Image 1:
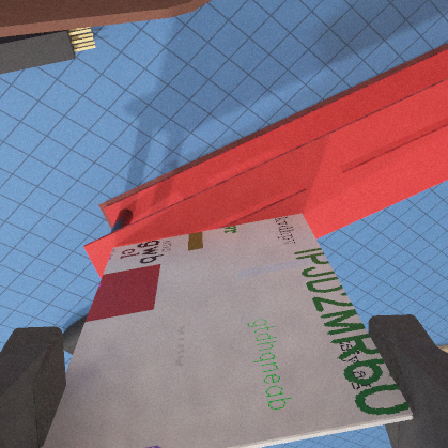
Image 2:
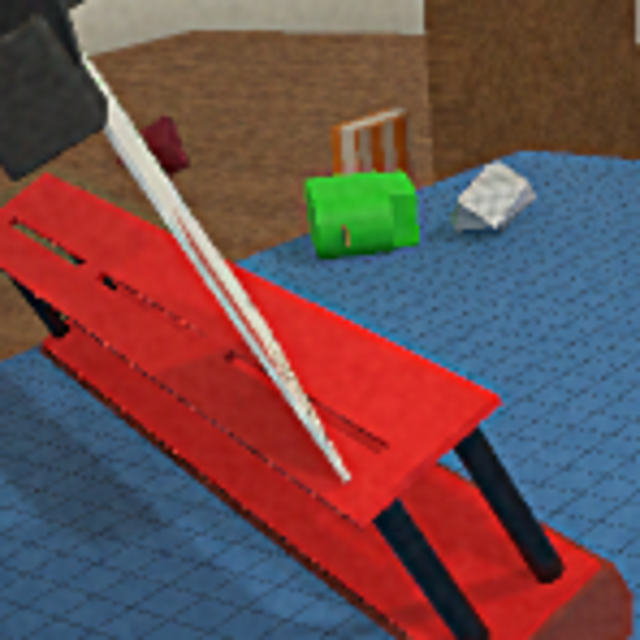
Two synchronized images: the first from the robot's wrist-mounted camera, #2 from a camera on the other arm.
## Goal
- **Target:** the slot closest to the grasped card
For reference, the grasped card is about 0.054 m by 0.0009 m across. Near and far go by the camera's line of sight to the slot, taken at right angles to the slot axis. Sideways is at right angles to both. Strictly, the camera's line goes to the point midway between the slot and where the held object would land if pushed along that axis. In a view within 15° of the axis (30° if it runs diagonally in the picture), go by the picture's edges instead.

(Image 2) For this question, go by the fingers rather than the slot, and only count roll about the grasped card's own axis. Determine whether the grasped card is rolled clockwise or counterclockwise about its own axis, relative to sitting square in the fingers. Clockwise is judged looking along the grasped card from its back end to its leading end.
Counterclockwise
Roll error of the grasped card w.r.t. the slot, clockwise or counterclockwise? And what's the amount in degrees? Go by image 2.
15° clockwise
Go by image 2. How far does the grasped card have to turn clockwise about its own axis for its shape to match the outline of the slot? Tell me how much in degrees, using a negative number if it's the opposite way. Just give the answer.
-15
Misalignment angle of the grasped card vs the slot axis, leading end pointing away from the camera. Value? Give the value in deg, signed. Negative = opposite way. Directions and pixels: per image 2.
0
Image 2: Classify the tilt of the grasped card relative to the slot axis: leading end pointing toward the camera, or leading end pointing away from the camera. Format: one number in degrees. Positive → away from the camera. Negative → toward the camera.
0
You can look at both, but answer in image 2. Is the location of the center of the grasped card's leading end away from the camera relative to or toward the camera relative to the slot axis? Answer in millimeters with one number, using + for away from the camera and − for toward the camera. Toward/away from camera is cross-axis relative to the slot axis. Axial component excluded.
-2
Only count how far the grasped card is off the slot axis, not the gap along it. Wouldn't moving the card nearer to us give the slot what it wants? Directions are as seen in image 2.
No
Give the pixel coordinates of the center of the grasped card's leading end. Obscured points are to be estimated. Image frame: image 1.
(207, 231)
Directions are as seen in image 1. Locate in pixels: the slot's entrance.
(215, 227)
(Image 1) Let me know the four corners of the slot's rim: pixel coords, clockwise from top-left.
(126, 263), (303, 183), (306, 190), (130, 270)
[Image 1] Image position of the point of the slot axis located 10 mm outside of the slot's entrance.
(216, 240)
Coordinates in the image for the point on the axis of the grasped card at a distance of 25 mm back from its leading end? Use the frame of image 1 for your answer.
(209, 268)
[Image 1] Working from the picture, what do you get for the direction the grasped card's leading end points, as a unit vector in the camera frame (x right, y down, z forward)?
[-0.04, -0.17, 0.98]
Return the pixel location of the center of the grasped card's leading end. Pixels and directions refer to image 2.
(304, 399)
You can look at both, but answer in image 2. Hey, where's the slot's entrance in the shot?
(297, 397)
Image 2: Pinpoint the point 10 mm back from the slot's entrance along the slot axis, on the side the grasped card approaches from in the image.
(264, 349)
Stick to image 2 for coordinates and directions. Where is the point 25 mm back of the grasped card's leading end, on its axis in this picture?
(218, 274)
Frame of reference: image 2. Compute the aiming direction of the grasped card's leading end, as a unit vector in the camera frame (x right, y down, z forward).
[0.39, 0.68, 0.63]
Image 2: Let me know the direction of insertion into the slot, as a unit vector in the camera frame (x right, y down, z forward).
[0.38, 0.68, 0.63]
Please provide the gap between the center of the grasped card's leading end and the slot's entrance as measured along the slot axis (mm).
0
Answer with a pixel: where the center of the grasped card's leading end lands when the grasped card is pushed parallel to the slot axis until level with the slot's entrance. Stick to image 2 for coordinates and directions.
(305, 401)
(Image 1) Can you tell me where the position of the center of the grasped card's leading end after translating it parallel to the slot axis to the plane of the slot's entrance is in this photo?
(207, 231)
